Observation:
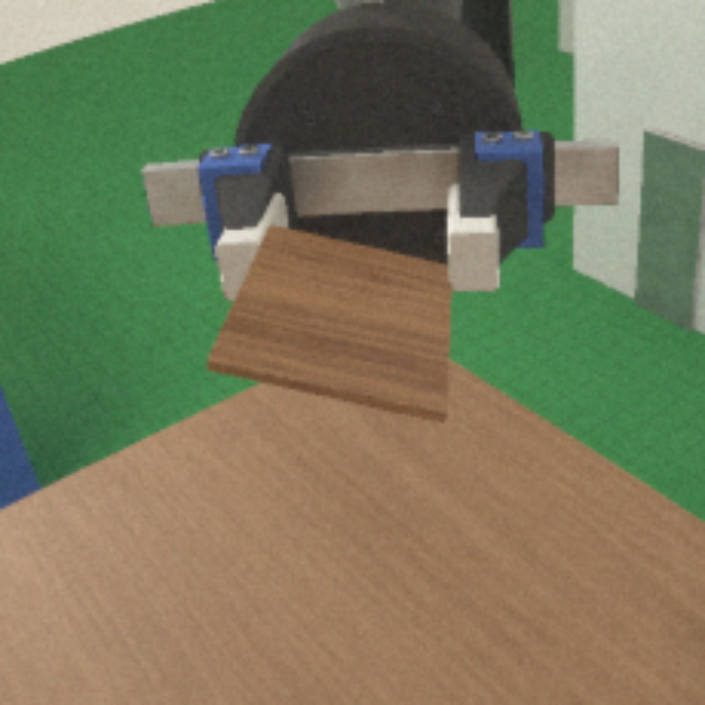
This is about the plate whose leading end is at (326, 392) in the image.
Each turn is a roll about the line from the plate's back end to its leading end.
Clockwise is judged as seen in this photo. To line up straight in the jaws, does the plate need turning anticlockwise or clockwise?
anticlockwise
